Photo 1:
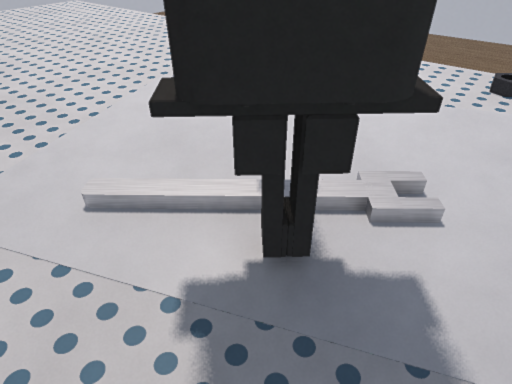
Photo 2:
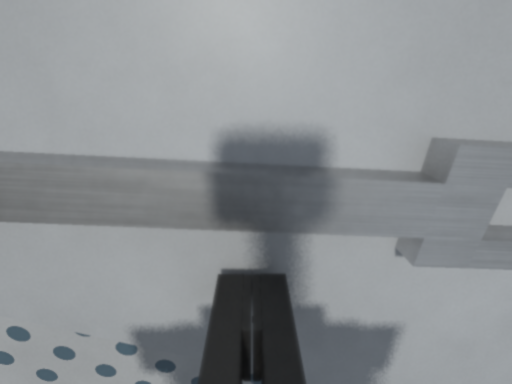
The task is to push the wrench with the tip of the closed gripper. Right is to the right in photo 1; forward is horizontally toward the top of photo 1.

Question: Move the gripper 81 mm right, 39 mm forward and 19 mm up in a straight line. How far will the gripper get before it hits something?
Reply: All the way
